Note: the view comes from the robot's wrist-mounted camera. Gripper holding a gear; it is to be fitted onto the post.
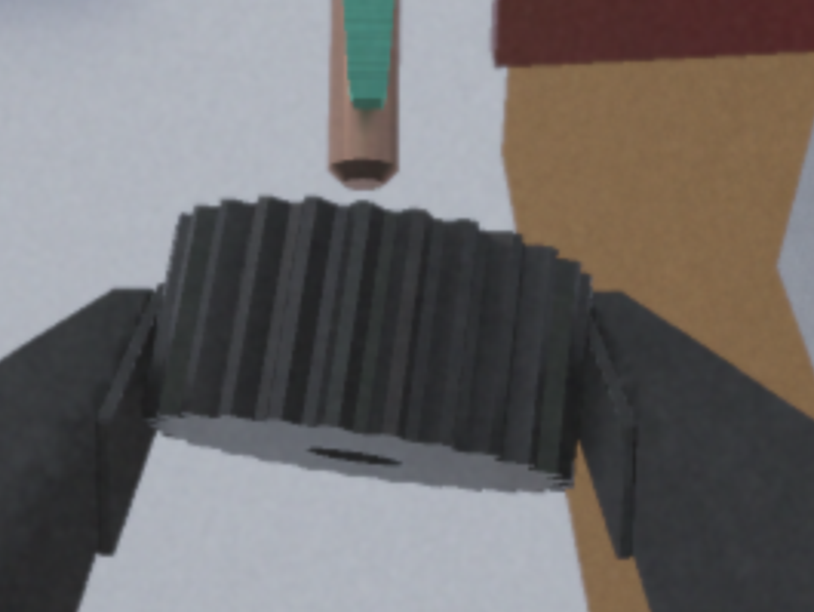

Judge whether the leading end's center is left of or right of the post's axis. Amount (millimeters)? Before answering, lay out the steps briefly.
Leading end at (383, 258), post at (363, 185)
Gap along the axis ≈ 7.8 mm
Pushed straight on, it lands at (383, 188)
Its miss has a component of 20.7 px right
Scale that way ≈ 9.18 px/mm
Offset = 20.7 / 9.18 = 2.3 mm
Answer: Right, 2.3 mm

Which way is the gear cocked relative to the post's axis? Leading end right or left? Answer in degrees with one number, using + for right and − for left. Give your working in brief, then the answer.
Leading end at (383, 258)
20 mm back along its center line: (355, 449)
If it were straight, that would be at (382, 450)
The difference has a component of 26.5 px left
At about 9.77 px/mm, that's 26.5 / 9.77 = 2.7 mm
Its back end leans asin(2.7 / 20) = 8° that way, so its leading end points right
Answer: 8
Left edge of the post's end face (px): (342, 184)
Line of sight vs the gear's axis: 77°
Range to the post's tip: 16.0 cm
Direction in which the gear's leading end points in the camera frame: [0.14, -0.92, 0.36]
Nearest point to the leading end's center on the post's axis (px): (362, 255)
